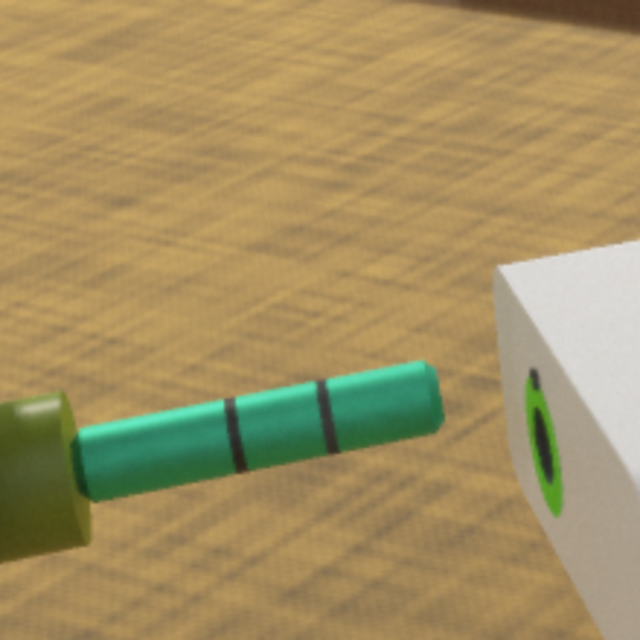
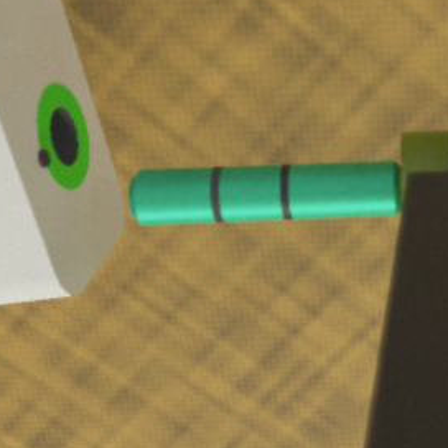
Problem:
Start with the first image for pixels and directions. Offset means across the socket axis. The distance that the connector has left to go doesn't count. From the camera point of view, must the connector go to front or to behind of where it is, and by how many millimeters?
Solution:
To front, 5 mm
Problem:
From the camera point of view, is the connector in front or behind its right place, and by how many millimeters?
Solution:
Behind, 5 mm
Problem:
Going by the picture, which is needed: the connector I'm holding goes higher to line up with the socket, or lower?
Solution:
lower
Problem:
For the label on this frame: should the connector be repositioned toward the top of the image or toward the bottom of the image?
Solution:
Bottom
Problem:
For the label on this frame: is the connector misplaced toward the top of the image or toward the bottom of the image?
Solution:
Top
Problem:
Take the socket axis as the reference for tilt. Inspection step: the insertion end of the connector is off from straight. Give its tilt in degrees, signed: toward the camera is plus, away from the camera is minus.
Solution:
7°
